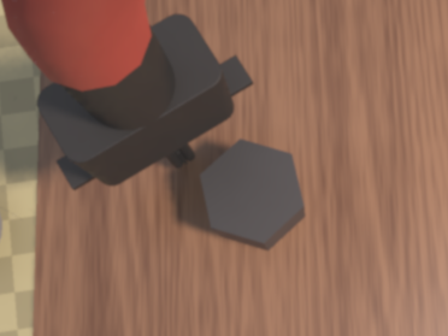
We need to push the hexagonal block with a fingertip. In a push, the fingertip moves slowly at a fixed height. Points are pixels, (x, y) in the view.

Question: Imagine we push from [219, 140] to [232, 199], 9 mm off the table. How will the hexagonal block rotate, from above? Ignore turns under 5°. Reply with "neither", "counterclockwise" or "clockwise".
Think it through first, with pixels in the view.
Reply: In the view, it goes mostly down.
The center of mass is at [254, 196]. Projected to the push's height, it's at [256, 200].
The push's line passes left of the center of mass.
Pushing down, left of the center of mass, turns it counterclockwise.
Answer: counterclockwise
